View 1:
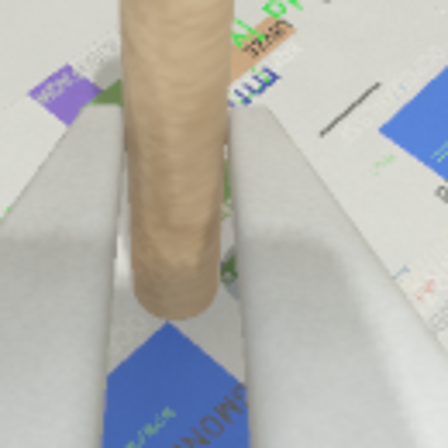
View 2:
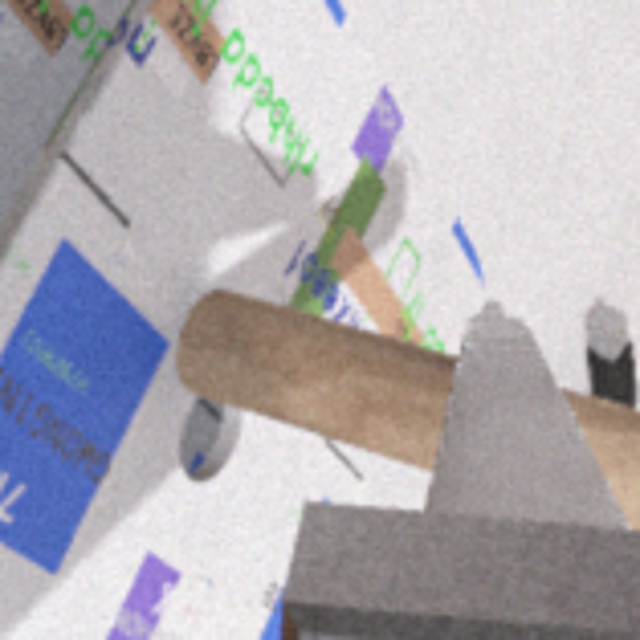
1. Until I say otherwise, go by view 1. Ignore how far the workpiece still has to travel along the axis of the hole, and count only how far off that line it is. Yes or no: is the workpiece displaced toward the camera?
Yes
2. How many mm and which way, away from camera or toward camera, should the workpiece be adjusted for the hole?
3.8 mm away from the camera.
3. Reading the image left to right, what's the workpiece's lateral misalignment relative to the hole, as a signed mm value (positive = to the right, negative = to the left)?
-12.8 mm
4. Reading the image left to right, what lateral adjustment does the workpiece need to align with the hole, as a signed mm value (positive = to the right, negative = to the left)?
+12.8 mm
